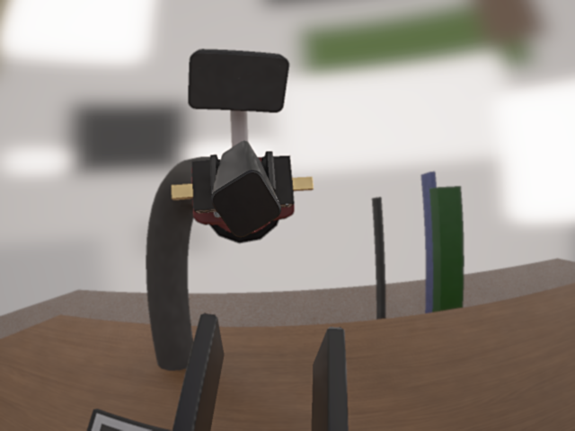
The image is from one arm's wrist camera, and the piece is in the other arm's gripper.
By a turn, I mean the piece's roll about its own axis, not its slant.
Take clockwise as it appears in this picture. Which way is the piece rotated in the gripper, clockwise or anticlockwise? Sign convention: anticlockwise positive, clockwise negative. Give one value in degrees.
28

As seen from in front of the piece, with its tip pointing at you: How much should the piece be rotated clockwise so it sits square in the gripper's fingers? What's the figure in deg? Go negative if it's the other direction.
28

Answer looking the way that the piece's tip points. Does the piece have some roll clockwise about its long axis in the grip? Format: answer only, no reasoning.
Yes

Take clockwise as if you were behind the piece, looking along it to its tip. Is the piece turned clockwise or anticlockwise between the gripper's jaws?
Clockwise
